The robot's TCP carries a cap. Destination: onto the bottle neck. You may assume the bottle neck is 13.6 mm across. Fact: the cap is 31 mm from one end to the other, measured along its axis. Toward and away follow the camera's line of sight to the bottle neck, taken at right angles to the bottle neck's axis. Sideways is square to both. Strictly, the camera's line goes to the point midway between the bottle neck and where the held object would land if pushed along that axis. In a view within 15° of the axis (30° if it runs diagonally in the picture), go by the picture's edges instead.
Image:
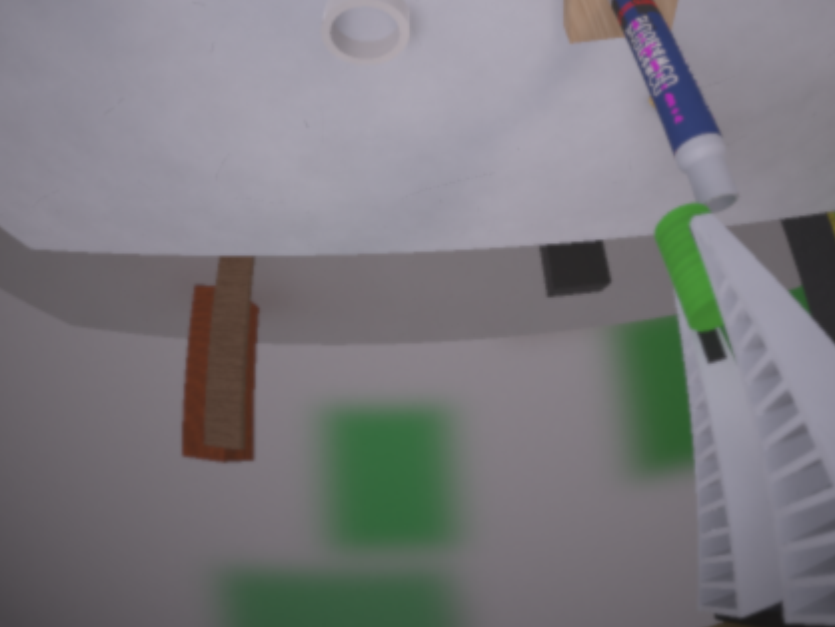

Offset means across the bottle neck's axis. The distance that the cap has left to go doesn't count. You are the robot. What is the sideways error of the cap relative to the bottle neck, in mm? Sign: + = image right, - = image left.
-13 mm
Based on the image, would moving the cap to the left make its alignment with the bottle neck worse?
Yes
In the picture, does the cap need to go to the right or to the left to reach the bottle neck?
It needs to go to the right.
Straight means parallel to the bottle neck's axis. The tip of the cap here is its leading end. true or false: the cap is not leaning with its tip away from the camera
false
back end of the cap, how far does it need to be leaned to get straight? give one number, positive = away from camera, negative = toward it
+15°
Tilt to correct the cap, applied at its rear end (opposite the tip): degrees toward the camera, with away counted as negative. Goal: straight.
-15°
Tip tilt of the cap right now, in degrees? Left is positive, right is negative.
+8°
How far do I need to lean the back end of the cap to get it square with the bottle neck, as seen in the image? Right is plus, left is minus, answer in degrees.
-8°
